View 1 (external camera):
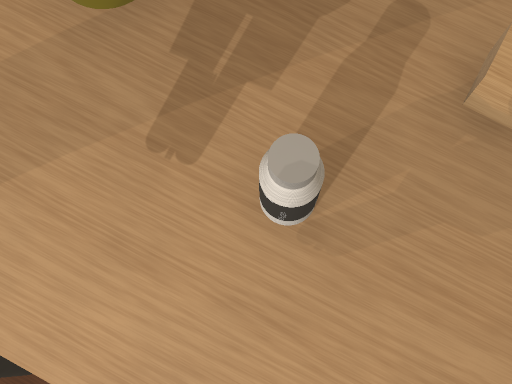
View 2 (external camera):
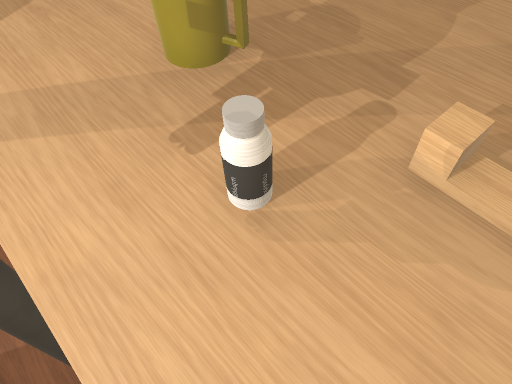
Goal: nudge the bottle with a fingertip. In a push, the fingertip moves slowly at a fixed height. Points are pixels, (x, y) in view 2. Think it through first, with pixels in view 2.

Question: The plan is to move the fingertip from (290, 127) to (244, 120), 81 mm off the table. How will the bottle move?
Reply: Center of mass: (247, 159)
The push is 81 mm up, and the edge of the base is 19 mm past the center of mass.
Tipping takes table friction over about 0.2, and most tables have more.
Answer: It starts to tip over.
